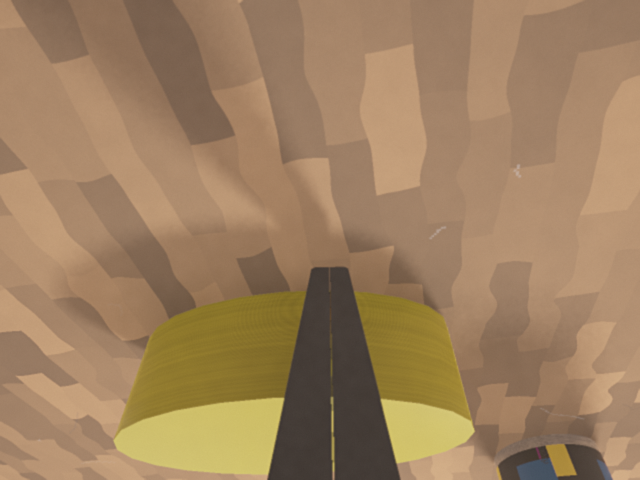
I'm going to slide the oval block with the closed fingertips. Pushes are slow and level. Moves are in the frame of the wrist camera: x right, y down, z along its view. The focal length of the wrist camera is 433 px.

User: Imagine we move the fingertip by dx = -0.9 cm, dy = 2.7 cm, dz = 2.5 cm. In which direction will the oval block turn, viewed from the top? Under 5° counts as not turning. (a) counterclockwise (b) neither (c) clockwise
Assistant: b

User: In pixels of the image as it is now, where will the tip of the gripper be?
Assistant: [302, 346]

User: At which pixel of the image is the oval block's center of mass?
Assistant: [292, 385]
